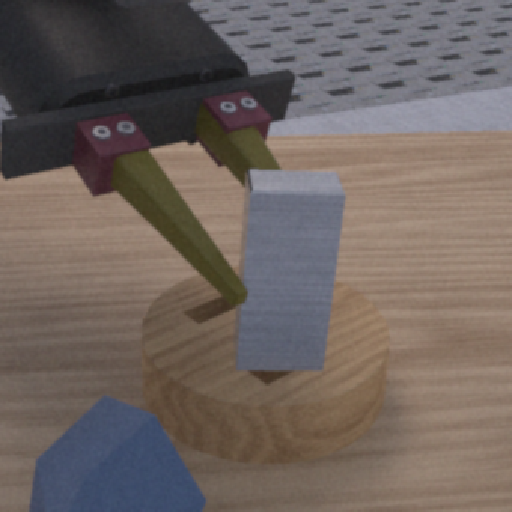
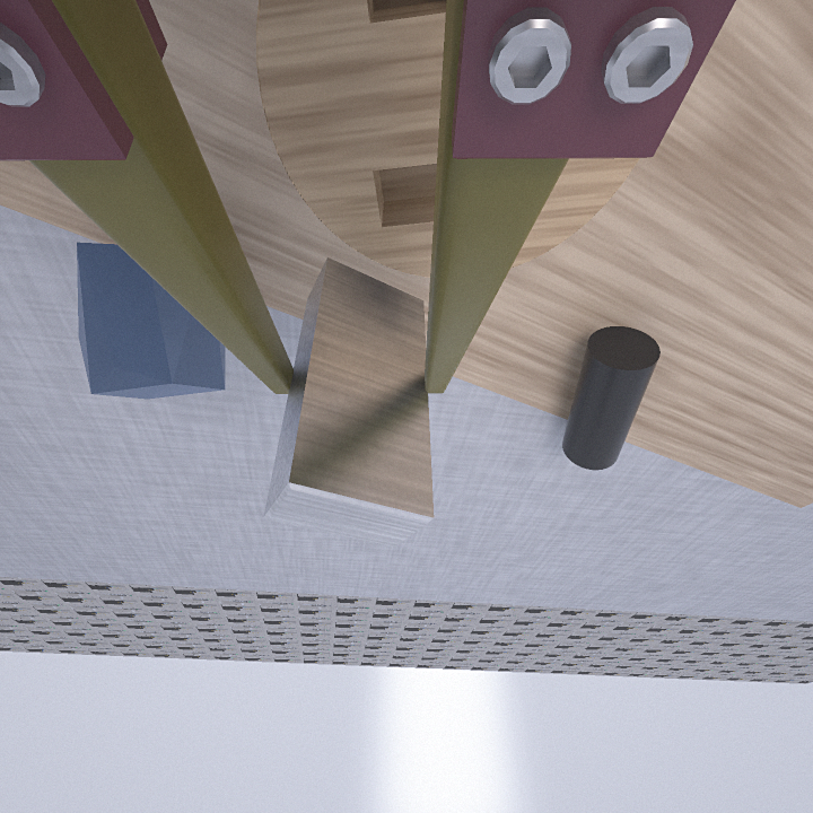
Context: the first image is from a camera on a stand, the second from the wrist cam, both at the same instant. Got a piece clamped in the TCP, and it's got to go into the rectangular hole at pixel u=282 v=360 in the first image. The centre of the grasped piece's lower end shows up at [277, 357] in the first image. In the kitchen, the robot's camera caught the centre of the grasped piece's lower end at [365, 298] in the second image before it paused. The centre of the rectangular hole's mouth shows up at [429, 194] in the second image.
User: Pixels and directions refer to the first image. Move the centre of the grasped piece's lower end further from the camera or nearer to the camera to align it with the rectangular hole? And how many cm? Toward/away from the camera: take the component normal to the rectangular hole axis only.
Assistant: further, 2.31 cm
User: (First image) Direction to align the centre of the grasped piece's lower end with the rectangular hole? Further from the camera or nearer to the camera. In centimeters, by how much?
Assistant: further, 2.31 cm
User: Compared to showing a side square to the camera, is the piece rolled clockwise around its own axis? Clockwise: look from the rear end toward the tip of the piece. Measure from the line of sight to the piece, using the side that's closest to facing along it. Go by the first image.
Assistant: no
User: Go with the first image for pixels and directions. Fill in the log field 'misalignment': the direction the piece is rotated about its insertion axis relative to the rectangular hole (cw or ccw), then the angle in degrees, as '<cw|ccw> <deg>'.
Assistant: cw 36
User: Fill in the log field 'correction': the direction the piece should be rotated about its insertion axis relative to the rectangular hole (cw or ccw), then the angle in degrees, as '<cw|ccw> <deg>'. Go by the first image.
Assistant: ccw 36
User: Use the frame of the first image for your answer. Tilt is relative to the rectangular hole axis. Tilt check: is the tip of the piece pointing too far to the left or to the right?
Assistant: left
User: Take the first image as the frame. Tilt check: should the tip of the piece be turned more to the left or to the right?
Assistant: right
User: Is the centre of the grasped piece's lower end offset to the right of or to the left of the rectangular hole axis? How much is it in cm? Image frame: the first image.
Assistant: left, 0.16 cm
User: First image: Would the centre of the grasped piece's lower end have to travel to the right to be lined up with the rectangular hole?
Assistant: yes
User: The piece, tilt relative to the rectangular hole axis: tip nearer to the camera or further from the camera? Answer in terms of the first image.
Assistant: further
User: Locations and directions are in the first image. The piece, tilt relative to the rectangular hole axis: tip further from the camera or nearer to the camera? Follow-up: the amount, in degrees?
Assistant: further, 3°
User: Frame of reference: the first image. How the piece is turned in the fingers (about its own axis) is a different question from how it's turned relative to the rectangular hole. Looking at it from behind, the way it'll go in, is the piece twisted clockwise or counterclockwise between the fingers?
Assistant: clockwise
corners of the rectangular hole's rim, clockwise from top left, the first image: [238, 364], [297, 336], [325, 355], [266, 385]
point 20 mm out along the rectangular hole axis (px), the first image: [285, 306]
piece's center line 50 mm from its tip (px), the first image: [292, 205]
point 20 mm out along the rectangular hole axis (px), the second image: [432, 235]
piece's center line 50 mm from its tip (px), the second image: [351, 481]
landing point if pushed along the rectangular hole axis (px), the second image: [369, 260]
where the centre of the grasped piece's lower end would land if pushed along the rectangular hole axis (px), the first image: [275, 405]
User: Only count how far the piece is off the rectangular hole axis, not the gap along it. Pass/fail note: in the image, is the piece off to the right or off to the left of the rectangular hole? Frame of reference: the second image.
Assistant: Off to the left
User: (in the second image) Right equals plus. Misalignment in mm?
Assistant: -14.4 mm
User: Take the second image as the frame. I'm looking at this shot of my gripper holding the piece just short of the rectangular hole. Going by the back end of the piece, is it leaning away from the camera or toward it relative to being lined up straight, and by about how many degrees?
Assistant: Away from the camera, 4°
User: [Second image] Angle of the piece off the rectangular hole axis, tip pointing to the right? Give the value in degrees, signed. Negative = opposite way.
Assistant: -1
